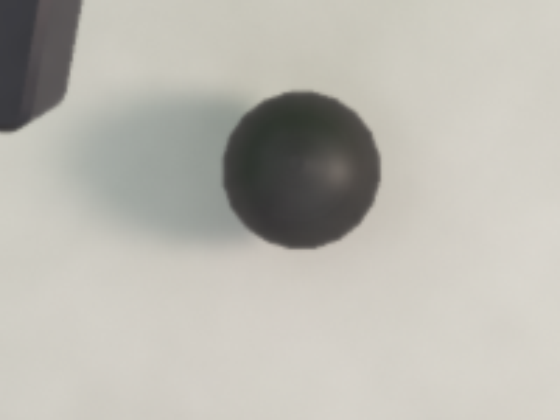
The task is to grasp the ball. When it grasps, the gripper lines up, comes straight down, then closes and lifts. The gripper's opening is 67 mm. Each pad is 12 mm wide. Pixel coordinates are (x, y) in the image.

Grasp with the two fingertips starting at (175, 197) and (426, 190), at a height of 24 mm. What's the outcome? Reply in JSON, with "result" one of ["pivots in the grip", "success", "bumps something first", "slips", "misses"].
{"result": "success"}
